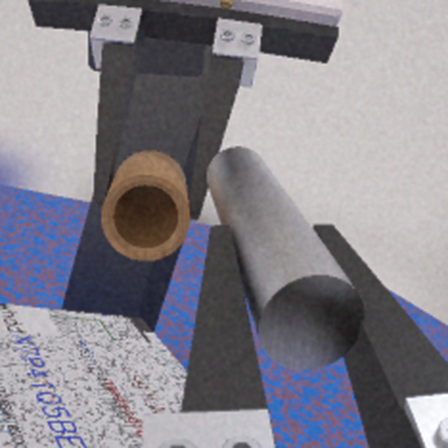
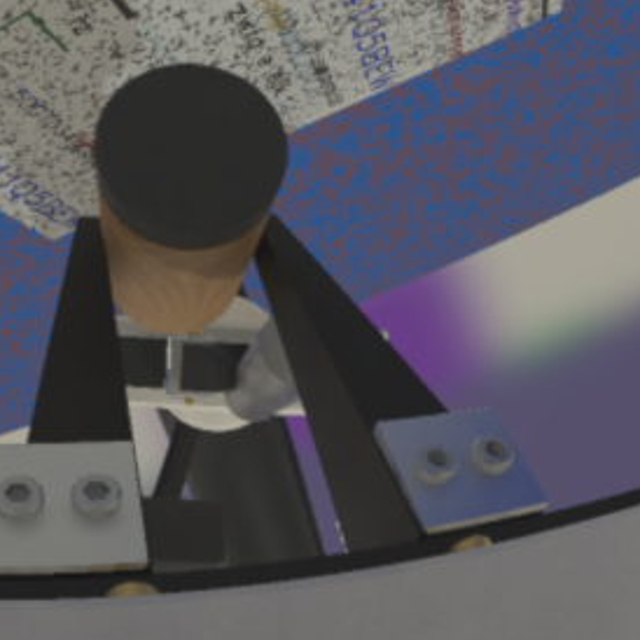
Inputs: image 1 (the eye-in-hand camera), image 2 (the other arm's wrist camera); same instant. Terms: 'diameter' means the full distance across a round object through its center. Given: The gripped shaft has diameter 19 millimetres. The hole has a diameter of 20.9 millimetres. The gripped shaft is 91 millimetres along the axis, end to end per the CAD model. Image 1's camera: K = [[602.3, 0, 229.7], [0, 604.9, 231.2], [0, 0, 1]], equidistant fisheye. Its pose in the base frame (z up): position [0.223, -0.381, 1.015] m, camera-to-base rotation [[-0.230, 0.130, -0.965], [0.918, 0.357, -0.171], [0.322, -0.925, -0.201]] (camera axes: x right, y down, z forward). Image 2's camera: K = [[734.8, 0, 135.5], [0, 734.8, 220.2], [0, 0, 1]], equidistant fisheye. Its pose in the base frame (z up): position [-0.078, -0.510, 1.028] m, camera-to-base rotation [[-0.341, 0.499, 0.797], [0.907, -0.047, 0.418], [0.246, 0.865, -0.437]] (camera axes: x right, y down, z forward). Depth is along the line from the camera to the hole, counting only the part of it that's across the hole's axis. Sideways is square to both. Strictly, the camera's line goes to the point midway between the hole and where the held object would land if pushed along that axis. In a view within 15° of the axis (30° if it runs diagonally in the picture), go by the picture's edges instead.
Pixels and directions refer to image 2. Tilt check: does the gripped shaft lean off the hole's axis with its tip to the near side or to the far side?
near side
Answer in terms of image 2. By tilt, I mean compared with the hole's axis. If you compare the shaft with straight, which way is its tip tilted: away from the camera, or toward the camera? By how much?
Toward the camera, 5 degrees
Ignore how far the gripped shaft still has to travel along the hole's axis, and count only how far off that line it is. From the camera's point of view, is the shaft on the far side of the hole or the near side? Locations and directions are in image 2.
The near side
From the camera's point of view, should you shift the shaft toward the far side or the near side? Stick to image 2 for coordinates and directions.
The far side
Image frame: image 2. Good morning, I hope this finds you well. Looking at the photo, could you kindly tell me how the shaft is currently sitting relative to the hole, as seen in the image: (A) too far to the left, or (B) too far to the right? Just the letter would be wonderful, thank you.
B
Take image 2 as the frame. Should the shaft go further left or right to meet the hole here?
left
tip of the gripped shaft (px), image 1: (237, 176)
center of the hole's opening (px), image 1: (145, 218)
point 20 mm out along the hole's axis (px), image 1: (143, 237)
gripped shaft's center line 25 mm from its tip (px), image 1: (250, 201)
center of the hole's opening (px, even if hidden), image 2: (173, 268)
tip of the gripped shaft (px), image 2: (305, 344)
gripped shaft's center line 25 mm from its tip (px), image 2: (286, 362)
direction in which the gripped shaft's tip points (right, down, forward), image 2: [-0.04, -0.34, -0.94]
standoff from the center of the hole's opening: 3 mm
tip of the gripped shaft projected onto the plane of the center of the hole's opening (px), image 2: (308, 340)
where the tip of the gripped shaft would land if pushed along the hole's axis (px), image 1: (236, 174)
